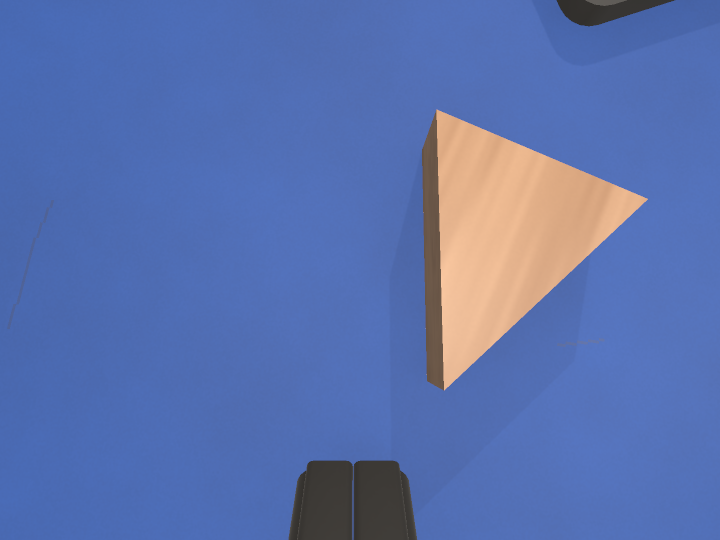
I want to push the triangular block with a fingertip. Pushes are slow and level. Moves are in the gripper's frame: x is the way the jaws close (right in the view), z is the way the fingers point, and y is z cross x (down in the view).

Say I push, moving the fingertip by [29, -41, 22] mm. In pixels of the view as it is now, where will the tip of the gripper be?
[466, 290]

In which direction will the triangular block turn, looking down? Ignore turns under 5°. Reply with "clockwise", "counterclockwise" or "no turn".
counterclockwise
